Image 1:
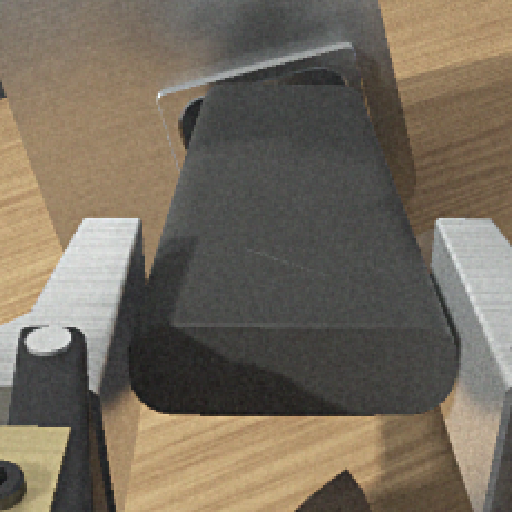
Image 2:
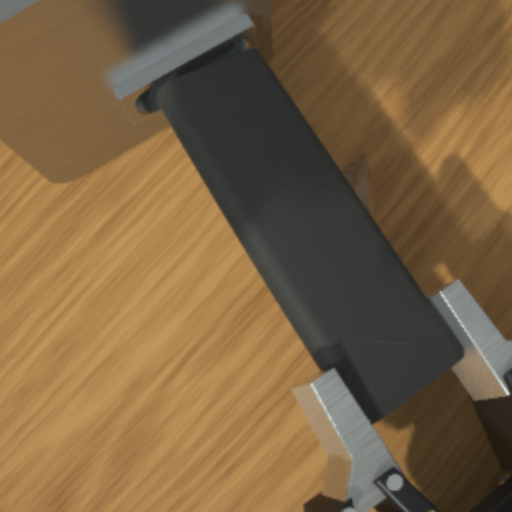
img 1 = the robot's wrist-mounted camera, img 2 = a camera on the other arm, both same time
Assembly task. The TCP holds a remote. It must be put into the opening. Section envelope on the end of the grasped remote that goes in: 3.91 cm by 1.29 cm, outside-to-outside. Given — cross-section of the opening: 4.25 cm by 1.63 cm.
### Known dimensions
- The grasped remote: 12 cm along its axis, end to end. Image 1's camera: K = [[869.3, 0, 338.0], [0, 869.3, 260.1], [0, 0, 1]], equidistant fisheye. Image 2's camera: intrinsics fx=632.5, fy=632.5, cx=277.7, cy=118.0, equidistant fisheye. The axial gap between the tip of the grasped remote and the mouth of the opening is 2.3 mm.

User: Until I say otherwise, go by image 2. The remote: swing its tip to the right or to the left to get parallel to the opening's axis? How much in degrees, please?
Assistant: 0°
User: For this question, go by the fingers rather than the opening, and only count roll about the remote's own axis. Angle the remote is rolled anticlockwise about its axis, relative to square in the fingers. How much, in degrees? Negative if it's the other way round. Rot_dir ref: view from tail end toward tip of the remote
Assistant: 0
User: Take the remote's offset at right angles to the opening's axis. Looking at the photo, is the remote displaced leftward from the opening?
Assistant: No
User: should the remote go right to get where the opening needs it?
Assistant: no
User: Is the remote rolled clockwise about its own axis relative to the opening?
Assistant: yes
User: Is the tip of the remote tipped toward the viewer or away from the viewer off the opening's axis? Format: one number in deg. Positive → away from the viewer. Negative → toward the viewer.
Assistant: 0
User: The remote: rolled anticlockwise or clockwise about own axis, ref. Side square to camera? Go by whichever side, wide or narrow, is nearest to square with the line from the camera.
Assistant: clockwise
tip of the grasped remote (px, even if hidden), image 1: (283, 109)
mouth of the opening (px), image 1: (265, 115)
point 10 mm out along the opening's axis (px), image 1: (265, 126)
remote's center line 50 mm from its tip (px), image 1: (285, 176)
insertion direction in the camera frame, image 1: [-0.07, -0.42, 0.91]
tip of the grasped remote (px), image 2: (208, 74)
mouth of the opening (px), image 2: (193, 77)
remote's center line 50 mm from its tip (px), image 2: (287, 198)
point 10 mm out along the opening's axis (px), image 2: (207, 100)
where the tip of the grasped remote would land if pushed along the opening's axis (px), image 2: (204, 69)
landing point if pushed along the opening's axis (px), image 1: (283, 107)
